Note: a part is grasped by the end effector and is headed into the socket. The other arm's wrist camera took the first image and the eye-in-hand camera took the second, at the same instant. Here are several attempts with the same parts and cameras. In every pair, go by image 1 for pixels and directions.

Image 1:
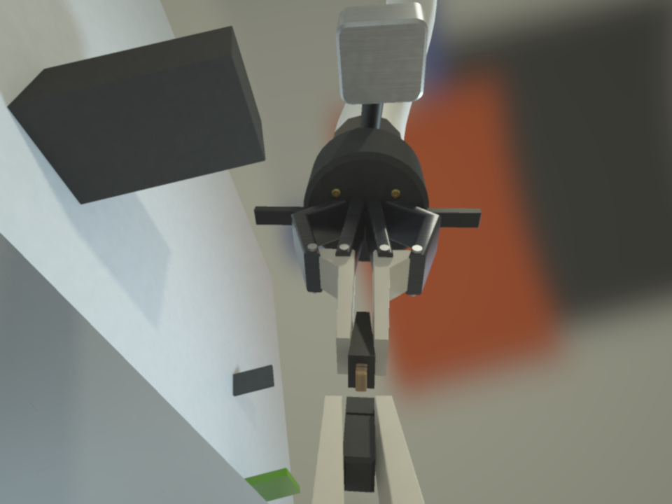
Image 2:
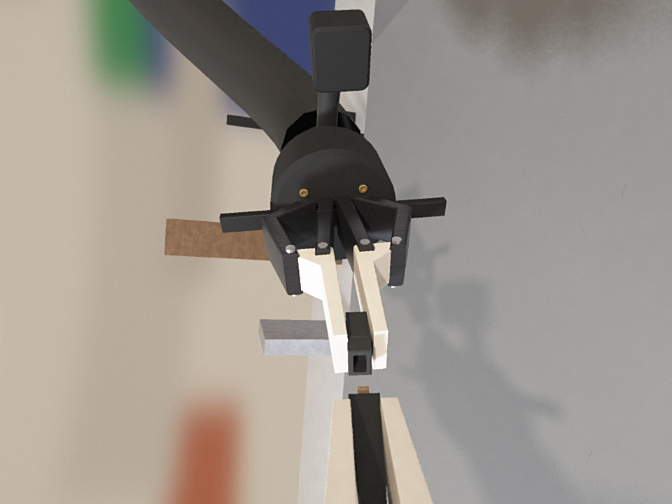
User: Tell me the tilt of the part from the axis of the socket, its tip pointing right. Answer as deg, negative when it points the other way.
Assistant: 0.0
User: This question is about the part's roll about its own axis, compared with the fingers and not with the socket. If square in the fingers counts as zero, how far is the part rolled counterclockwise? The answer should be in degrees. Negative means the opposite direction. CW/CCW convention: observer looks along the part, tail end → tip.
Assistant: 0.0
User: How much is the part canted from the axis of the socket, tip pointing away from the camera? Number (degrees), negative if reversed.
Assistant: 0.0
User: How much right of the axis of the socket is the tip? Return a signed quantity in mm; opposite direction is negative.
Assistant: 0.0
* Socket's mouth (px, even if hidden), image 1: (360, 411)
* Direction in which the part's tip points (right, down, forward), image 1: [-0.08, 0.35, -0.93]
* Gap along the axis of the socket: 13.8 mm

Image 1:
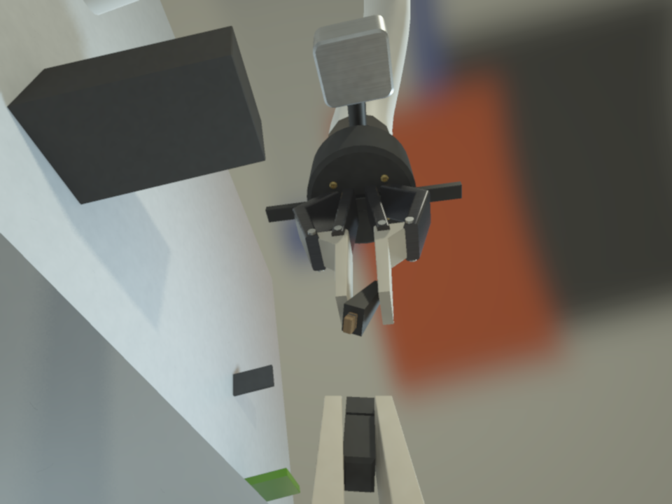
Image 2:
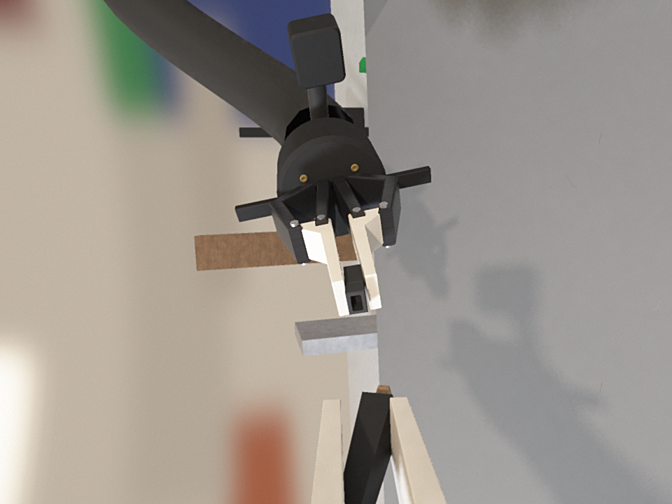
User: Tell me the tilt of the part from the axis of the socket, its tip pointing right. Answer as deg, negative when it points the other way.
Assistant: -19.8
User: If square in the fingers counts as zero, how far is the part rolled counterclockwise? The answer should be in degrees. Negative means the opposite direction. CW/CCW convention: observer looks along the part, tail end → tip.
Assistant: 13.5
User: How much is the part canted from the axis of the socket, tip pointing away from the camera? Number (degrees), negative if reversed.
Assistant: -0.5
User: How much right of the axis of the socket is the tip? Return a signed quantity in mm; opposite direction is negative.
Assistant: -6.6
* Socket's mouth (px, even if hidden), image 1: (360, 411)
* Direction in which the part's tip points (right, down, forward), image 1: [-0.41, 0.30, -0.86]
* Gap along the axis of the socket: 51.5 mm

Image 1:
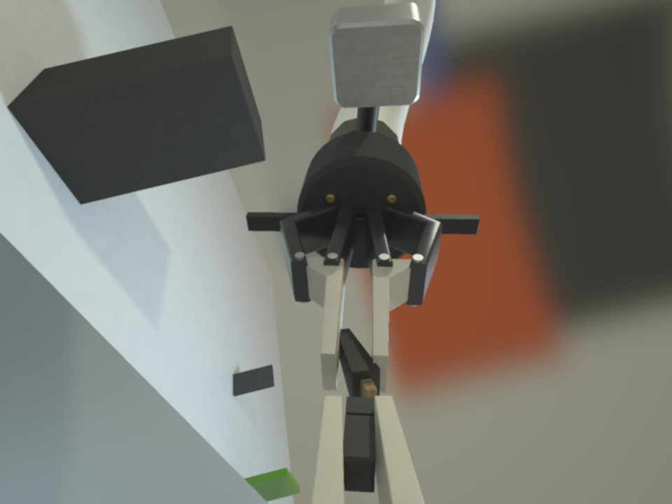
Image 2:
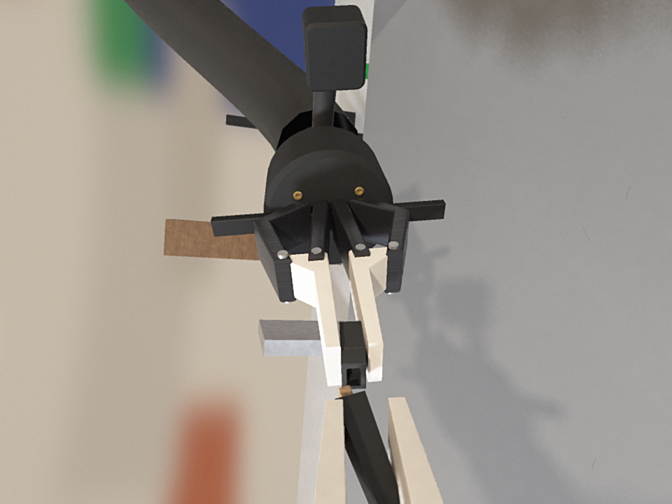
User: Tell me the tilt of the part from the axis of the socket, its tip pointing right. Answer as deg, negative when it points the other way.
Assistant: 16.0
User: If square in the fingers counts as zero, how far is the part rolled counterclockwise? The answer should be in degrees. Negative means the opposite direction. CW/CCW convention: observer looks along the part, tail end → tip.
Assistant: -0.7
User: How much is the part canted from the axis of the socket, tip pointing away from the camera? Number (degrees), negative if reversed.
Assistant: -4.5
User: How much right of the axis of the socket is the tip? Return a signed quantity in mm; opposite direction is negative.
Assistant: 3.5
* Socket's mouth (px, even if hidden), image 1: (360, 411)
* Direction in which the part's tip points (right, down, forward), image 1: [0.20, 0.26, -0.94]
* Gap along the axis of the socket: 6.4 mm

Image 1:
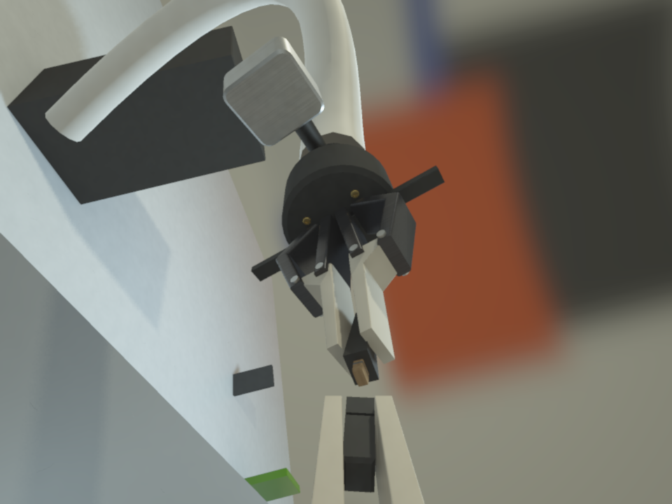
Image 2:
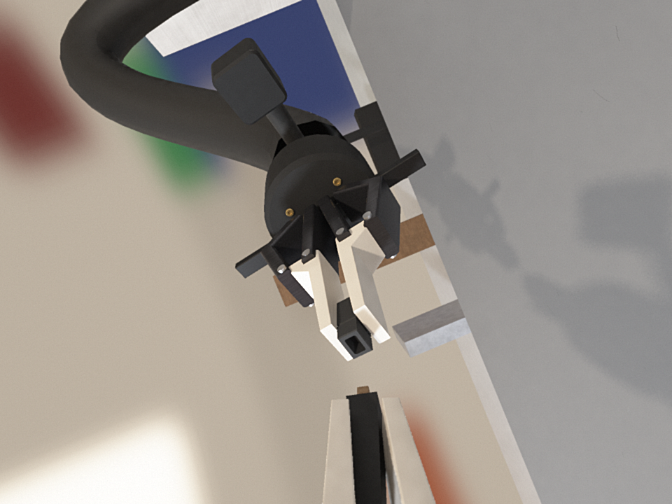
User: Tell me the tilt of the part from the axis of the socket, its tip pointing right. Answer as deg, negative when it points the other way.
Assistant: -1.3
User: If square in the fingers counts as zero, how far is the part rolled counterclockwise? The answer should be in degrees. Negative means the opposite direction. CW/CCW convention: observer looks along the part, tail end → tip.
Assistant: 10.2
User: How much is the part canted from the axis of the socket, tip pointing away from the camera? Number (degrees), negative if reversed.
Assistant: 0.0
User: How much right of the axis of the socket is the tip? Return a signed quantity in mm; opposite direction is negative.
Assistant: -0.3
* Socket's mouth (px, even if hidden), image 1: (360, 411)
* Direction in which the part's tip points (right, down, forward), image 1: [-0.10, 0.35, -0.93]
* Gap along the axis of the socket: 21.0 mm

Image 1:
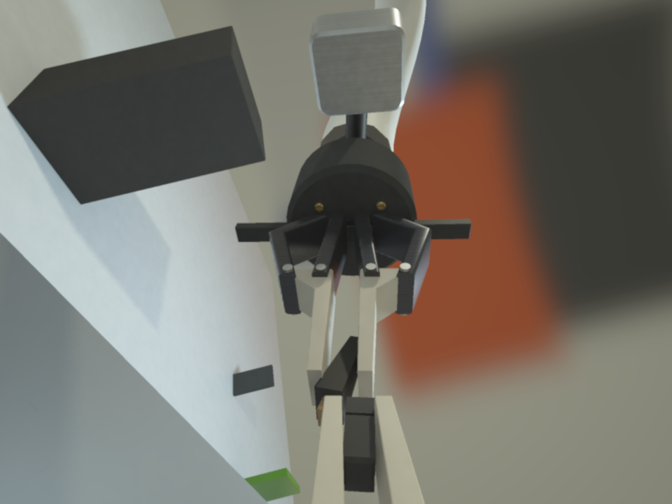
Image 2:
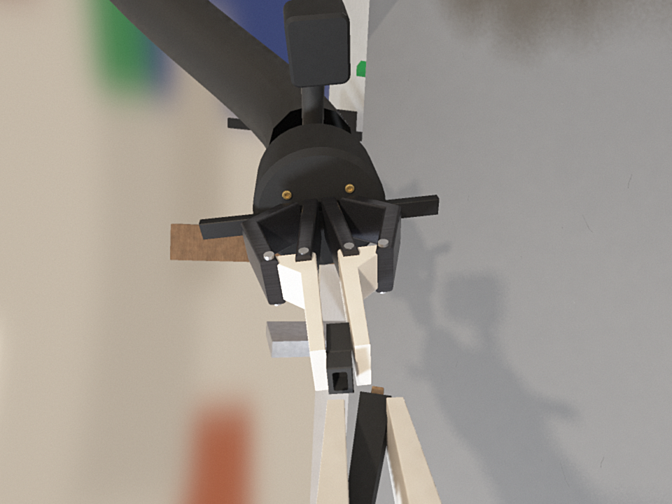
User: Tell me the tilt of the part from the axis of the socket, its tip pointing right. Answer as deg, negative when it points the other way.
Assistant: -13.1
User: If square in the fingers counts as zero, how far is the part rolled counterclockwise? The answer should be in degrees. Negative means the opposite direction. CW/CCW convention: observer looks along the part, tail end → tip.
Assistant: 0.0
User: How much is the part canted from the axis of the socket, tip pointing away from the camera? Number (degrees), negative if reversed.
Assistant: 1.6
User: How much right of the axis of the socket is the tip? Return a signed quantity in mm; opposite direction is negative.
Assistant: -11.7
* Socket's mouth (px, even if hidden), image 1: (360, 411)
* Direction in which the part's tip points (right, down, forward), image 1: [-0.30, 0.34, -0.89]
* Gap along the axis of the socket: 1.6 mm

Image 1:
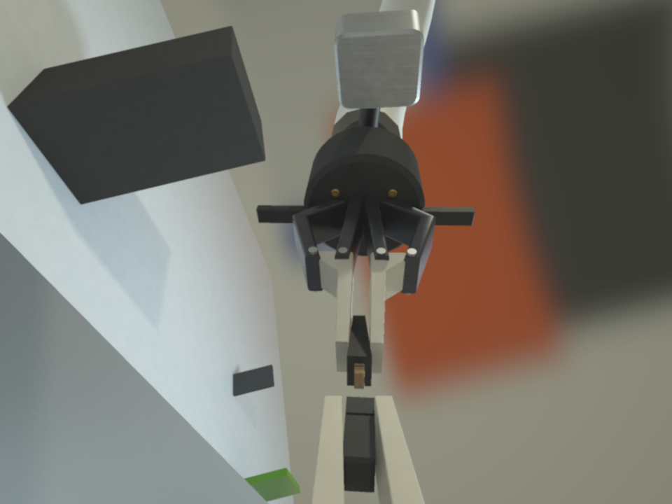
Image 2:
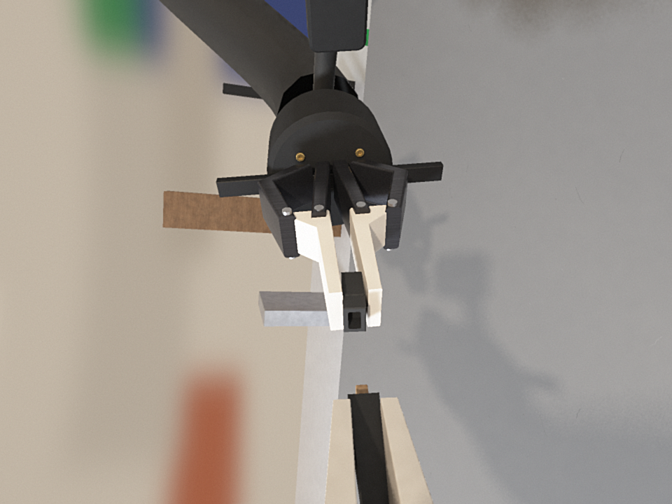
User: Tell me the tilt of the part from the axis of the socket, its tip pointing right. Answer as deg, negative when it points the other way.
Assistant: 1.5
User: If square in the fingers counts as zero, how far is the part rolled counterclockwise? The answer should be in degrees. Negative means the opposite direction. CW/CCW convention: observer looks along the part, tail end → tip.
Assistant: 0.0
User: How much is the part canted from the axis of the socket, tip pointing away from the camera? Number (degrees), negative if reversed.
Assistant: -0.2
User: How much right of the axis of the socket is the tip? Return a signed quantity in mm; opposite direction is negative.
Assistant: -0.7
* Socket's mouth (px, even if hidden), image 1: (360, 411)
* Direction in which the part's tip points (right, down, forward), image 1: [-0.05, 0.34, -0.94]
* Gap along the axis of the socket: 25.5 mm
